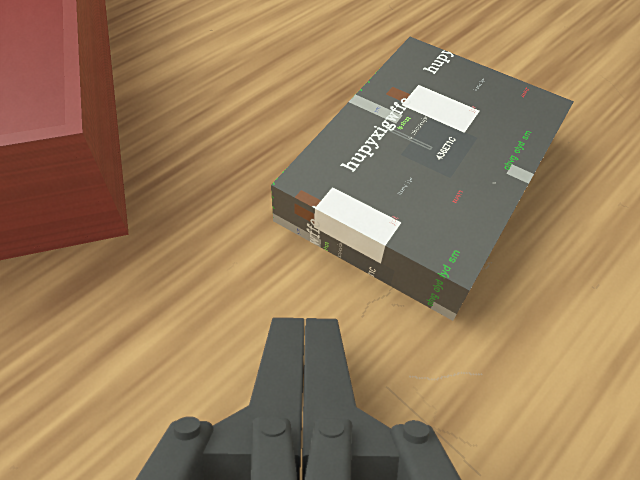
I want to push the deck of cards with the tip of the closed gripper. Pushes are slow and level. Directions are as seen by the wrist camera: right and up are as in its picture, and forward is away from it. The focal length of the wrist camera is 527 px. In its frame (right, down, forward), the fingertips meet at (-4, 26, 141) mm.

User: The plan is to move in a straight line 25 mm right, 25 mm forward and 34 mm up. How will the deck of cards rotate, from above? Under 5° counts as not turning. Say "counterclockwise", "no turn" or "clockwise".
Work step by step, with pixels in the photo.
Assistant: The push goes from (304, 338) to (387, 214).
In the photo, it goes mostly up.
The center of mass is at (428, 159).
The push's line passes through the center of mass.
Pushing up, through the center of mass, slides it with almost no turn.
Answer: no turn

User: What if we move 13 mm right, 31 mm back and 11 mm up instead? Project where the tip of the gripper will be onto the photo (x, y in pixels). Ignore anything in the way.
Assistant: (363, 311)

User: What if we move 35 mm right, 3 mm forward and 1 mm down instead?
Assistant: (431, 340)
